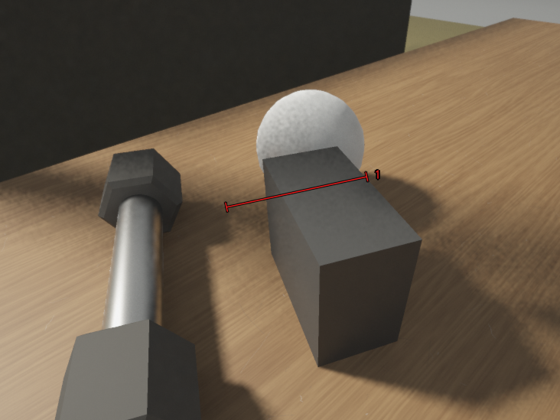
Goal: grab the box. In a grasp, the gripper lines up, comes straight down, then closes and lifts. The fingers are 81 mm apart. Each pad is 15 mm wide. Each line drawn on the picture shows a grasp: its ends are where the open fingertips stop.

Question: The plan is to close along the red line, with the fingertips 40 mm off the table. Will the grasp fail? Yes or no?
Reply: No
